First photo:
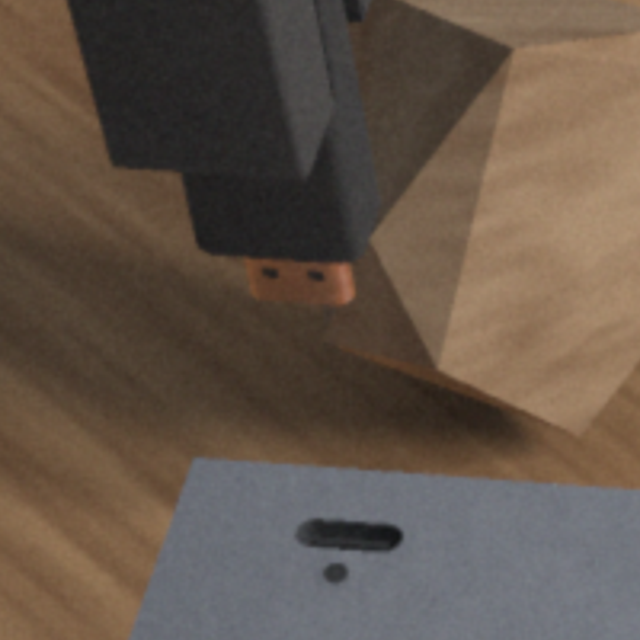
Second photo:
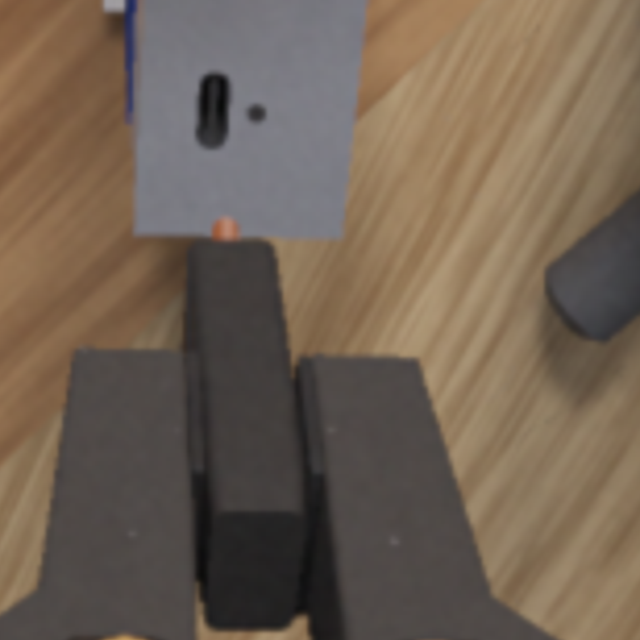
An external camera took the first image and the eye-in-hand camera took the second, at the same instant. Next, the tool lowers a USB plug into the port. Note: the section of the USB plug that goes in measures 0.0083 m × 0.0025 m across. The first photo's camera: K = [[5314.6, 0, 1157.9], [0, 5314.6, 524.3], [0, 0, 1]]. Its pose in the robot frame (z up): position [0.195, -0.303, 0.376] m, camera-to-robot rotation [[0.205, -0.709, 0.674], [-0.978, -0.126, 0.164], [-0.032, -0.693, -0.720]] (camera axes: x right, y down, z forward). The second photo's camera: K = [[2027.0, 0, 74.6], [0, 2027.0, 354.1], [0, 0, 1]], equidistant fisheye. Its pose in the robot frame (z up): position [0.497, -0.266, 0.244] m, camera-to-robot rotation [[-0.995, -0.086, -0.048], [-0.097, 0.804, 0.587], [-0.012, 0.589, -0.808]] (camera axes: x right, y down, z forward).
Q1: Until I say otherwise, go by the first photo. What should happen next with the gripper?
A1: It's lined up and straight, so push it straight in.
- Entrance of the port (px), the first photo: (349, 535)
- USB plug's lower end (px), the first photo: (303, 293)
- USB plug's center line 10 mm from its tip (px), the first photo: (284, 200)
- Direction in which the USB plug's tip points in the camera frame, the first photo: [0.03, 0.69, 0.72]
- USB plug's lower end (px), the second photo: (223, 255)
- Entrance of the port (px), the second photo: (213, 111)
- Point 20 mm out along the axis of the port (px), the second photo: (222, 215)
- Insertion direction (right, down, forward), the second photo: [0.01, -0.59, 0.81]
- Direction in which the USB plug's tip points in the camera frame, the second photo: [0.00, -0.59, 0.81]
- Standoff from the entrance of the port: 27 mm
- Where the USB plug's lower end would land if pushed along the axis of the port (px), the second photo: (210, 110)
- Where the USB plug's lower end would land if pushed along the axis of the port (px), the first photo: (351, 533)
